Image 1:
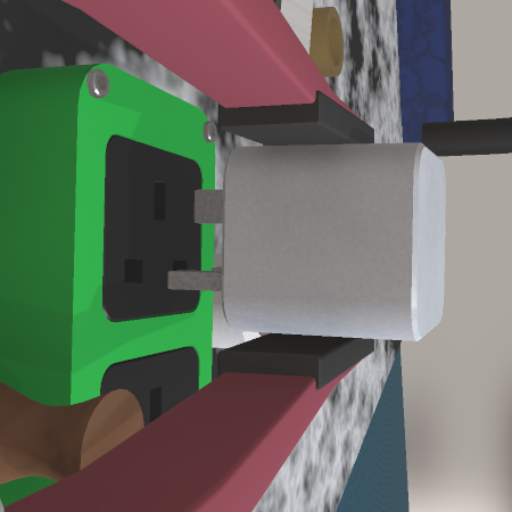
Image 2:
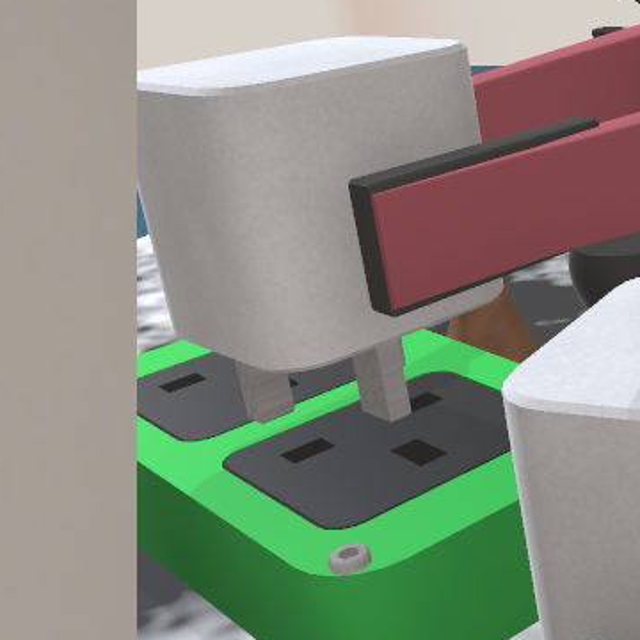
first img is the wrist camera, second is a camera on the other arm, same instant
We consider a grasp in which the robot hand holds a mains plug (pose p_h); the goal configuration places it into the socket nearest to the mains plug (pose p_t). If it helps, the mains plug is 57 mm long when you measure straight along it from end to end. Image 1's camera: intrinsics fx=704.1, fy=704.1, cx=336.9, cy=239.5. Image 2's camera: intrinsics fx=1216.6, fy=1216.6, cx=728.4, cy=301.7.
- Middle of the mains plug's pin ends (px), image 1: (196, 237)
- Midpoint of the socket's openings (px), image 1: (159, 231)
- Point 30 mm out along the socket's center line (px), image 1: (277, 231)
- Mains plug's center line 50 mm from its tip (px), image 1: (400, 241)
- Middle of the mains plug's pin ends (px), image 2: (361, 404)
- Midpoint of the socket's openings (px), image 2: (394, 440)
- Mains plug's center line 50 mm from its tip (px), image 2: (301, 107)
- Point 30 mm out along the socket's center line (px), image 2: (361, 275)
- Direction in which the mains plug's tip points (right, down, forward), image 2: [0.08, 0.94, 0.34]
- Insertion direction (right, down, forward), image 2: [0.08, 0.93, 0.36]
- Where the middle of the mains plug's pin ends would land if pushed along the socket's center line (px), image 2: (370, 446)
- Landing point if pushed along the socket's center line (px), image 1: (167, 237)

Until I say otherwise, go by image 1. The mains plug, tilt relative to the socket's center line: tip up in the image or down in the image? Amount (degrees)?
Up, 1°

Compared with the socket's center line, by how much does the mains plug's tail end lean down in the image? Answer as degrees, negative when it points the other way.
+1

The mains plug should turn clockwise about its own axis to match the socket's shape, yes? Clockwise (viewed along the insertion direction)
Yes

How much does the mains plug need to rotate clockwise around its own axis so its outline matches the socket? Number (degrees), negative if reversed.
+2

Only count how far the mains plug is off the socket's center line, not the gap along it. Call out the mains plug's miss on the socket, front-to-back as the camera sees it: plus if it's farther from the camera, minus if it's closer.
+3.8 mm

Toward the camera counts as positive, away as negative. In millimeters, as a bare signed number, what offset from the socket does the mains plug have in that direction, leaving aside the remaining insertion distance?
-3.8

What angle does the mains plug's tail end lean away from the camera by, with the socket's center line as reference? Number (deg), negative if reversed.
-1

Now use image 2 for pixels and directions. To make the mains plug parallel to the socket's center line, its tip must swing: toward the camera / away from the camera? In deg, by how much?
Away, 1°
